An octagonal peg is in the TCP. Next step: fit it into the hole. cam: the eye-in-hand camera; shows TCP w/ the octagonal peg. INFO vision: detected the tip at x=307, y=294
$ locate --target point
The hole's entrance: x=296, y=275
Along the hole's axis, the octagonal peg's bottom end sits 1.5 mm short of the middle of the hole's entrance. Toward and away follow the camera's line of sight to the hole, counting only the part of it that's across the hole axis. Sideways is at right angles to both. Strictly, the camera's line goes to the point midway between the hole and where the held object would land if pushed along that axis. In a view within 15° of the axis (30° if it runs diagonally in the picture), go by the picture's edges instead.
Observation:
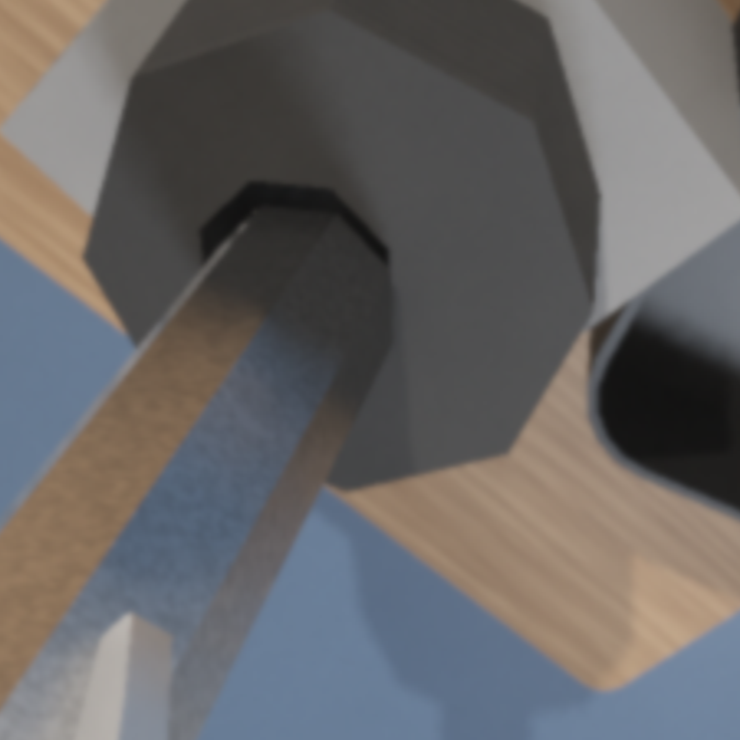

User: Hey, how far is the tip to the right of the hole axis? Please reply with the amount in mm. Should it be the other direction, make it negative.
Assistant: +2.4
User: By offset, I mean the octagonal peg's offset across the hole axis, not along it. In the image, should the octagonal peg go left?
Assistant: Yes
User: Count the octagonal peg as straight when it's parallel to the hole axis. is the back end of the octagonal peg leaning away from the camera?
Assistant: no
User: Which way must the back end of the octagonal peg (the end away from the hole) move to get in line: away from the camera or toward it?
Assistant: Away from the camera
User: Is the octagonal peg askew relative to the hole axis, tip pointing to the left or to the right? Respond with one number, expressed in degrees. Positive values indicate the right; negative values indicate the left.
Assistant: +6
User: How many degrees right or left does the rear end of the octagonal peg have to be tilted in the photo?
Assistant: 6° right.
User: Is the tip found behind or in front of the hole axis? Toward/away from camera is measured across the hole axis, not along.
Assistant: behind
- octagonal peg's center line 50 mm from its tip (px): x=194, y=470
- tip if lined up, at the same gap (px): x=294, y=280
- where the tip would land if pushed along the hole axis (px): x=309, y=289
